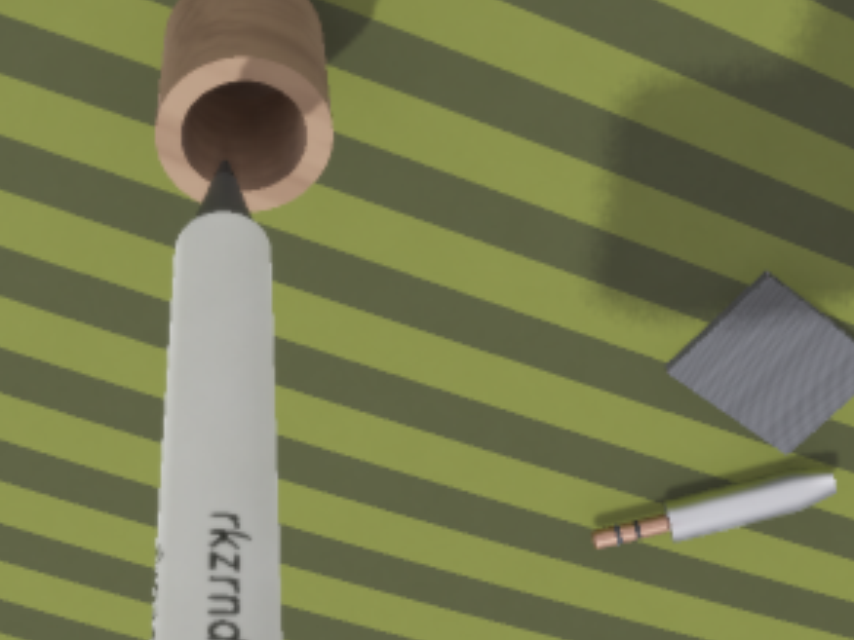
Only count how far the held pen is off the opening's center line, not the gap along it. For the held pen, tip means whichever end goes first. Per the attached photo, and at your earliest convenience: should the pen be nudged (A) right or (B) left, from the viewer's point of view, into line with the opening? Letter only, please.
A

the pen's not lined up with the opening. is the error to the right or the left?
to the left

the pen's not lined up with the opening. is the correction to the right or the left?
to the right
